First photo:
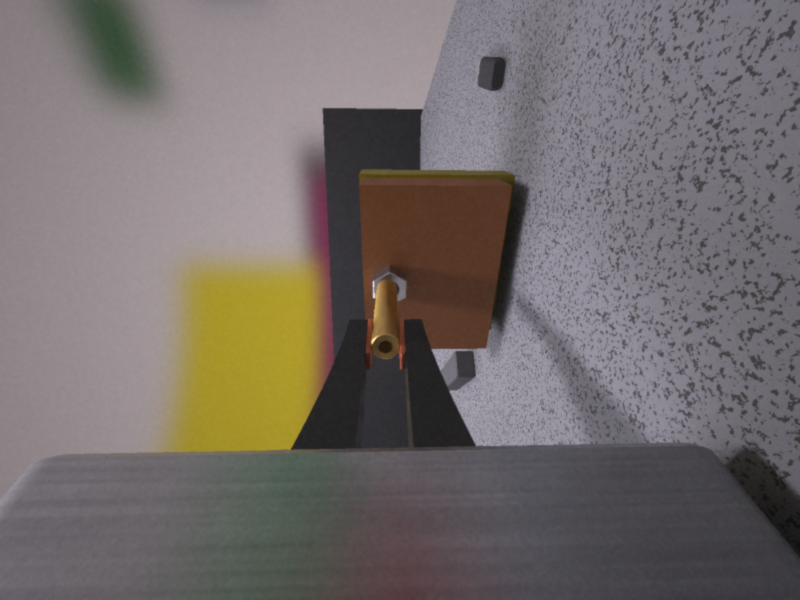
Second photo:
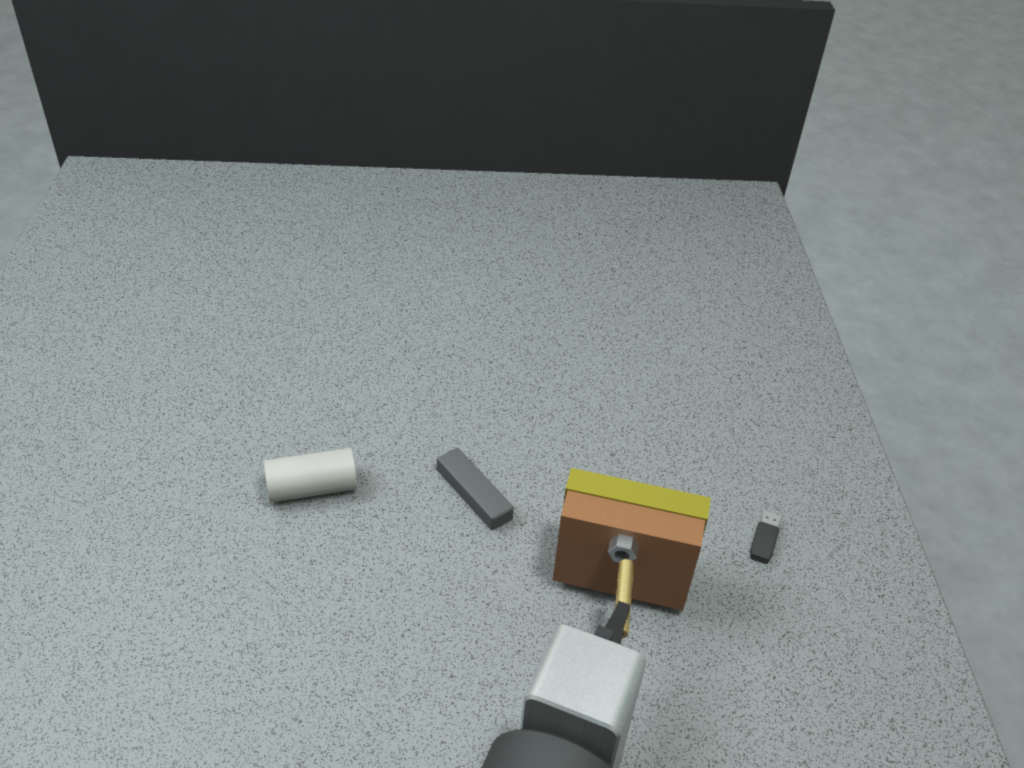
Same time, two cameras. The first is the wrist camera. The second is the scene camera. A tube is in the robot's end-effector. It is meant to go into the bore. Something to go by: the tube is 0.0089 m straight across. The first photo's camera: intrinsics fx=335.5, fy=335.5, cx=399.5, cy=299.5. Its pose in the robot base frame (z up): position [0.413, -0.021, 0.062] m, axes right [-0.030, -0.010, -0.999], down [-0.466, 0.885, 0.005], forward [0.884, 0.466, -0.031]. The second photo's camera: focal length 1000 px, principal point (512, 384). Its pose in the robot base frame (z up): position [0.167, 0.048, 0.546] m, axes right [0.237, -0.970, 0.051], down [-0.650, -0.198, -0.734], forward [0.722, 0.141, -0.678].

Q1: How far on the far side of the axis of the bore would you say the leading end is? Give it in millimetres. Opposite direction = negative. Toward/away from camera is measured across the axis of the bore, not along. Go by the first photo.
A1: -3.8

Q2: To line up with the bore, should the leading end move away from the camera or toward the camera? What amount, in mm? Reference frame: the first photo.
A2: Away, 3.8 mm

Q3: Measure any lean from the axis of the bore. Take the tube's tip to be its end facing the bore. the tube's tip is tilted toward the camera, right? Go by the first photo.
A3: no

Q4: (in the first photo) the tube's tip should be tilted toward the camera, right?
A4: yes

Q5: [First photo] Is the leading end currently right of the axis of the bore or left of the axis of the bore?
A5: Left

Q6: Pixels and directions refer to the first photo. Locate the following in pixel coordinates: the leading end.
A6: (387, 288)

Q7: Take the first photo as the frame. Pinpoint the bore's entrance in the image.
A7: (389, 289)

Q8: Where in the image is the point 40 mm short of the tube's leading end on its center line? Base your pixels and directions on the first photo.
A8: (385, 331)

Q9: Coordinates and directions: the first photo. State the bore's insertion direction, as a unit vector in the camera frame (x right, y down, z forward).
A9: [-0.03, -0.47, 0.88]

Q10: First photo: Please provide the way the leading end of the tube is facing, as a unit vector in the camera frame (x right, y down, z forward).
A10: [-0.03, -0.39, 0.92]

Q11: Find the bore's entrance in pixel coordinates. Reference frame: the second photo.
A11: (621, 555)

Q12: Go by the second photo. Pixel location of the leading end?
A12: (626, 564)

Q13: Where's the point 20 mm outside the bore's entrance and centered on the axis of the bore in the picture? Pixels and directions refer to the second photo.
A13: (616, 581)

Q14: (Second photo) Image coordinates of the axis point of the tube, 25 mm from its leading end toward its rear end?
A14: (623, 598)

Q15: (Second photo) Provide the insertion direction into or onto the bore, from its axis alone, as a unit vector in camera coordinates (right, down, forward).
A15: [0.24, -0.65, 0.72]

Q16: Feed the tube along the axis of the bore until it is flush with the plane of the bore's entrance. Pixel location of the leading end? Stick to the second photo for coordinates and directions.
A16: (628, 555)

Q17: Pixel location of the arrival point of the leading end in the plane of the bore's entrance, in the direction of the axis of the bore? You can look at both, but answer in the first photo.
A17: (387, 282)

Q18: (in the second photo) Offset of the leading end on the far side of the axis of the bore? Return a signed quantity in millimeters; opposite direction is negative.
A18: -1.2

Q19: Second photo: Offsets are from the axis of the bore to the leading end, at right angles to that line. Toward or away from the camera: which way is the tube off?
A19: Toward the camera
